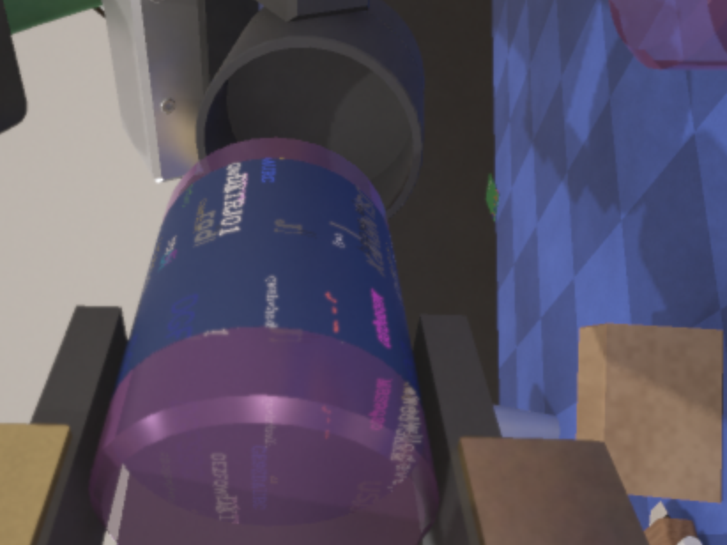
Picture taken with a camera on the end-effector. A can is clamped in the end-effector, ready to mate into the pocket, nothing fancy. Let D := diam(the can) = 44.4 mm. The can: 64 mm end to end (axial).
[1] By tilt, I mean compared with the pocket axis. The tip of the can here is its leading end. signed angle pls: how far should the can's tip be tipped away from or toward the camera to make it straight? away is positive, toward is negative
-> -2.4°

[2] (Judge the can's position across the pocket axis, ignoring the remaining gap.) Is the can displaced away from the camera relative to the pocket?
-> Yes

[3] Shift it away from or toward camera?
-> Toward

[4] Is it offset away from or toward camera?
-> Away

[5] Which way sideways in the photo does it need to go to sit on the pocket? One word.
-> right

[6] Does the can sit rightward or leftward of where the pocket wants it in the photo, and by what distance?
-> Leftward, 1.3 mm

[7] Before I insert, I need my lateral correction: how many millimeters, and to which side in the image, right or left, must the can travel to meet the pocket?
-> 1.3 mm, right

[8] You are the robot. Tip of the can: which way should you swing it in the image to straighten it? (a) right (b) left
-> a

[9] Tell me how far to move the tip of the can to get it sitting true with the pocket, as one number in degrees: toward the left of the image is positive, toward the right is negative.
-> -8.2°
